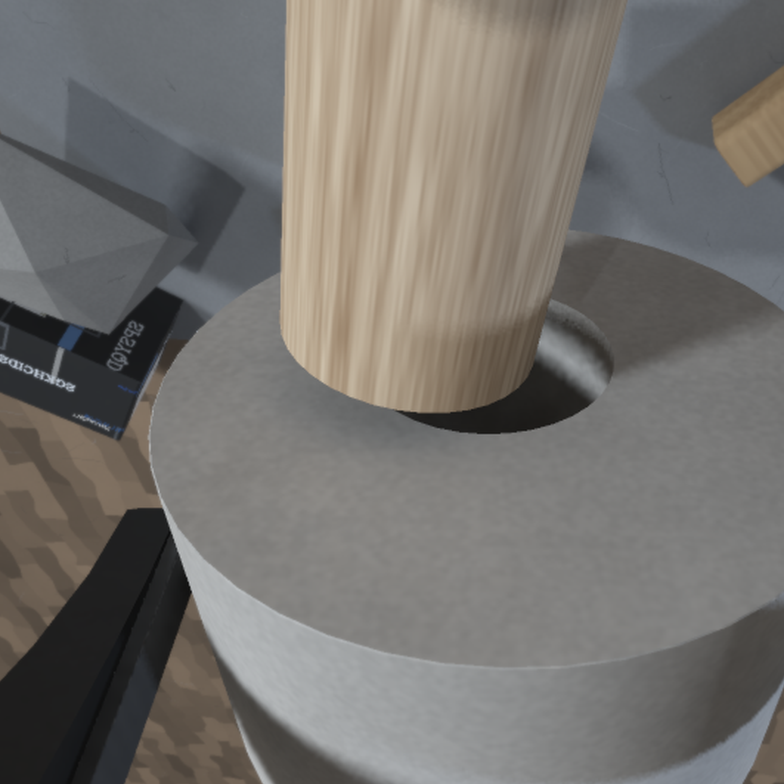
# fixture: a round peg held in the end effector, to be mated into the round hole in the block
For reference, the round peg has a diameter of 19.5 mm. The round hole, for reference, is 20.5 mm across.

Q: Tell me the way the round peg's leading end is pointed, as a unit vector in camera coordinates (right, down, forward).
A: [-0.20, 0.69, 0.69]
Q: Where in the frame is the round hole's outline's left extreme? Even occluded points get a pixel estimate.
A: x=360, y=356
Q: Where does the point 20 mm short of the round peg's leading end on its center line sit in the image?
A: x=448, y=60
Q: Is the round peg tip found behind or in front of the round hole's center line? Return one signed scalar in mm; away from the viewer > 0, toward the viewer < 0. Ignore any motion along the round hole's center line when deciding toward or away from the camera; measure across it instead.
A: -1.3
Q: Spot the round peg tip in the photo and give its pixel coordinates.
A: x=410, y=331
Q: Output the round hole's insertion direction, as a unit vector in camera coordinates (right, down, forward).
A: [-0.03, 0.71, 0.70]
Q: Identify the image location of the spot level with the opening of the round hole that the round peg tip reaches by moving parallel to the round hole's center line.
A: x=413, y=364
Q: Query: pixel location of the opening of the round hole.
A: x=487, y=354
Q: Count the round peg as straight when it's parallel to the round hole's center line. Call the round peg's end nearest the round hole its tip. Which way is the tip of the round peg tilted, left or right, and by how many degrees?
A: Left, 10.0 degrees
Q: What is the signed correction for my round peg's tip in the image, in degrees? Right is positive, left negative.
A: 10.0°
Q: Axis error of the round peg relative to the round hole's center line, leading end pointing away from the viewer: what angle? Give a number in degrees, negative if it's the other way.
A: +1.2
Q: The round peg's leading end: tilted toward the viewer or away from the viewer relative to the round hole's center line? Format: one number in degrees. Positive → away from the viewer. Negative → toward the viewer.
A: +1.2
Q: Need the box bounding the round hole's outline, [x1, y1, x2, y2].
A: [360, 289, 613, 433]
